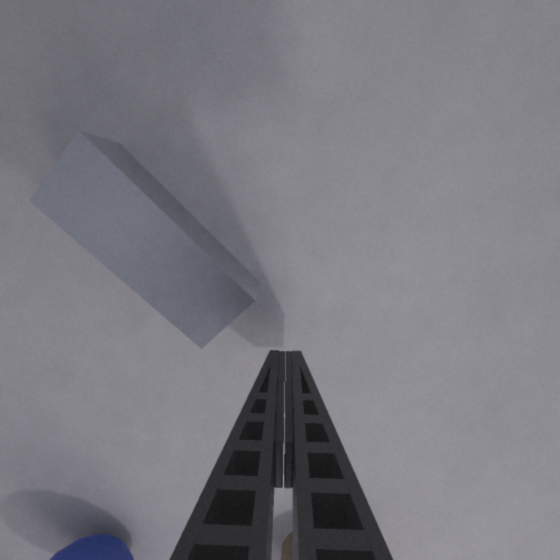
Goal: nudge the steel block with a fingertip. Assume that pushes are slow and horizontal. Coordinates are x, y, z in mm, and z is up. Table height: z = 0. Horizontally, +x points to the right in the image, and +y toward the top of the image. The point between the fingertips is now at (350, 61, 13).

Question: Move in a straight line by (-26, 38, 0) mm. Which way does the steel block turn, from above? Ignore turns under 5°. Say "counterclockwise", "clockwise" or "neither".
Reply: counterclockwise
